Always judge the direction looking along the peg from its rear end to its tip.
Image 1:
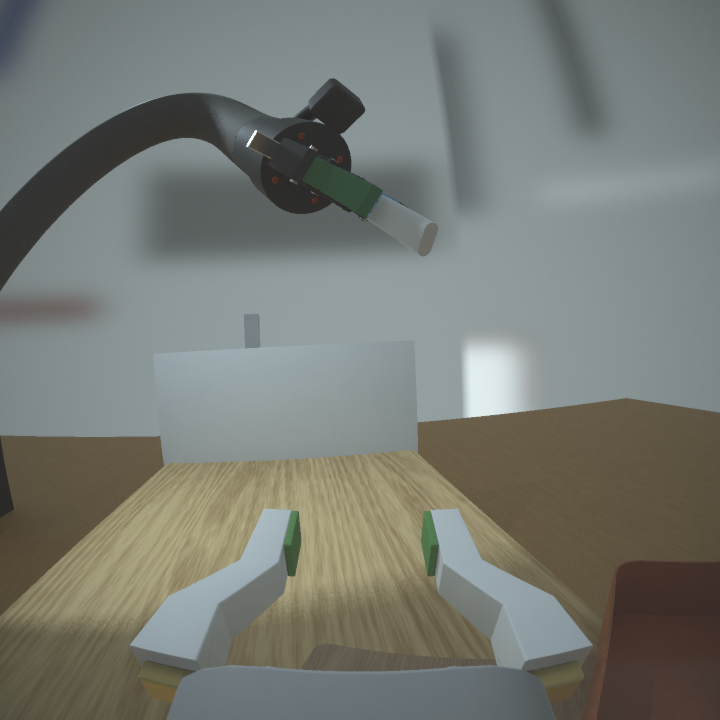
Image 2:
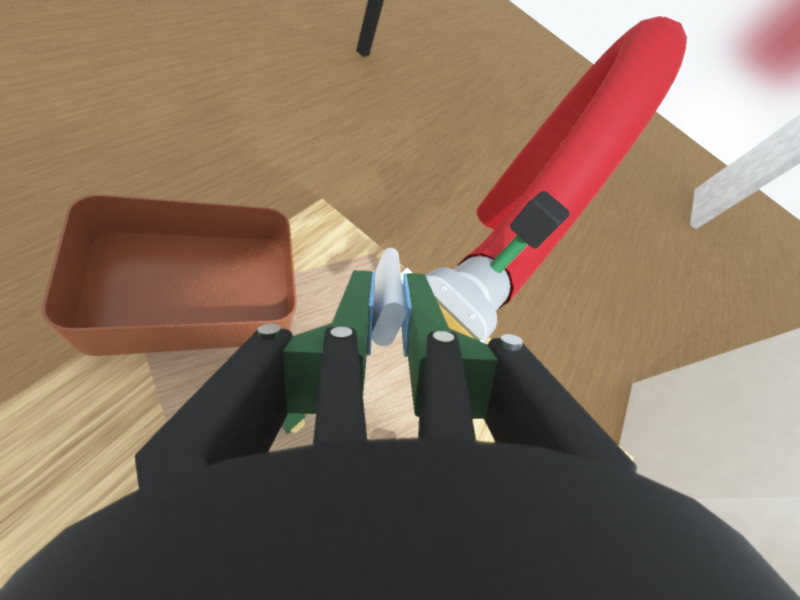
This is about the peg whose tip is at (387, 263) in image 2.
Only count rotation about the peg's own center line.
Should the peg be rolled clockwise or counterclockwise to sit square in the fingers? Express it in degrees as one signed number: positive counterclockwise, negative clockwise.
19

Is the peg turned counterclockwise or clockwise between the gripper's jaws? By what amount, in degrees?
Clockwise, 19°
